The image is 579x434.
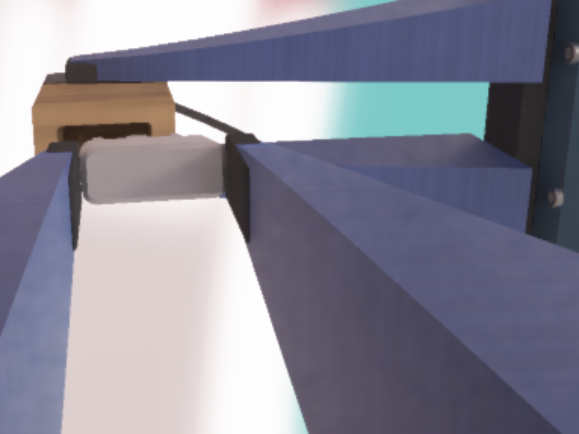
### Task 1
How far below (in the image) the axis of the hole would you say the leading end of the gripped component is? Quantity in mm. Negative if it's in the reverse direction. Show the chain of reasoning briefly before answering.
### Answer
Leading end at x=136, y=150, hole at x=104, y=140
Gap along the axis ≈ 8.1 mm
Pushed straight in, it lands at x=135, y=141
Its miss has a component of 1.5 px toward the bottom of the picture
Scale that way ≈ 4.26 px/mm
Offset = 1.5 / 4.26 = 0.4 mm
=> 0.4
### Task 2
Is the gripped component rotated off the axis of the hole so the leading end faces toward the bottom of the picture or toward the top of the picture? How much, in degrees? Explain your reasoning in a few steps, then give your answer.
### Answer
Leading end at x=136, y=150
30 mm back along its center line: x=148, y=166
If it were straight, that would be at x=141, y=191
The difference has a component of 25.2 px toward the top of the picture
At about 5.25 px/mm, that's 25.2 / 5.25 = 4.8 mm
Its rear end leans asin(4.8 / 30) = 9° that way, so its leading end points toward the bottom of the picture
=> Down, 9 degrees
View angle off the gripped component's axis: 7 degrees
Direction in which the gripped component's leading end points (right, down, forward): [-0.03, -0.10, 1.00]
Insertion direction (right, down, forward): [0.01, -0.25, 0.97]
